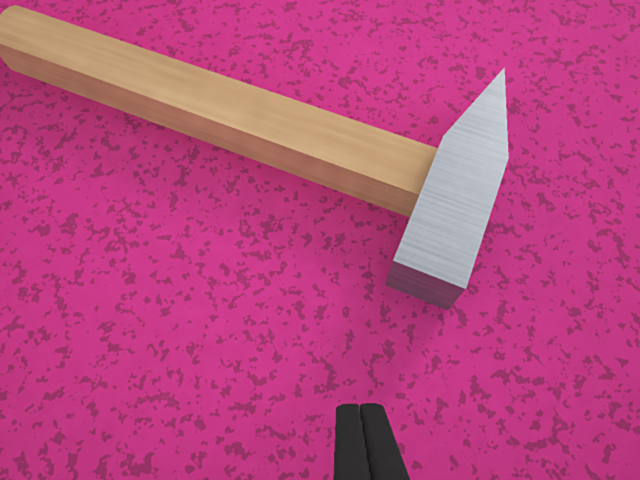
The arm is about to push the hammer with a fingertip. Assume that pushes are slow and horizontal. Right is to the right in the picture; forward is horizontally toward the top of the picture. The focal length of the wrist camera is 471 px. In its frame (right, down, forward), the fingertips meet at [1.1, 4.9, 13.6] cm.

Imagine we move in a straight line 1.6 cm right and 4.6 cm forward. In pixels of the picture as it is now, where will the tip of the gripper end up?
[402, 259]

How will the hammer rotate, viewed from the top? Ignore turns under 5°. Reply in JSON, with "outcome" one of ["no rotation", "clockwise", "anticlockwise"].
{"outcome": "no rotation"}
